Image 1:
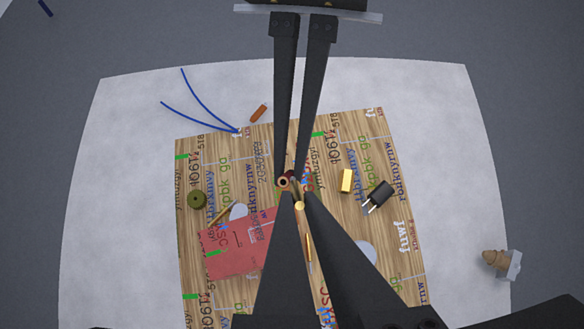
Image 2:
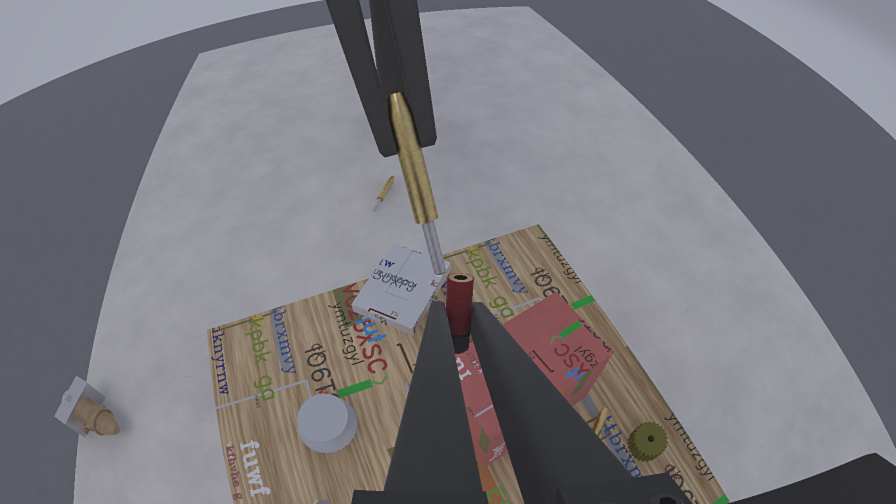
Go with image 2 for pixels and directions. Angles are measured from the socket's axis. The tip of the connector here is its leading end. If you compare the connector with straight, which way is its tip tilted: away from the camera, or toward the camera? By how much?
Away from the camera, 2 degrees
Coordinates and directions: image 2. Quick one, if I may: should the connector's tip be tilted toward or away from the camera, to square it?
Toward
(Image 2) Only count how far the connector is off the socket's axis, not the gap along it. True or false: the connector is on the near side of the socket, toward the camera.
True
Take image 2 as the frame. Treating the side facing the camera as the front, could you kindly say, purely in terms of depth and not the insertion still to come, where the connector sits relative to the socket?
In front of it
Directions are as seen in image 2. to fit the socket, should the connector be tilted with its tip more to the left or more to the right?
left
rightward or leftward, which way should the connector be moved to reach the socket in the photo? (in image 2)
rightward
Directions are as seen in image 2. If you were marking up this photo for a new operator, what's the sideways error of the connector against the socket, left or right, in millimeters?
Left, 7 mm
